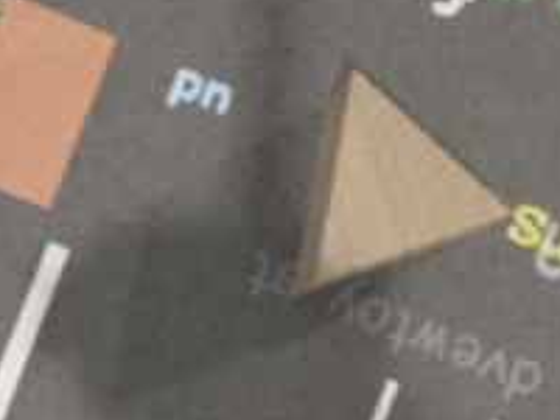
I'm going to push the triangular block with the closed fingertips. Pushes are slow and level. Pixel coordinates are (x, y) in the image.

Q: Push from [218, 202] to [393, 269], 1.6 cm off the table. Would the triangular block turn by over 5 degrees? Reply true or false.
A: true
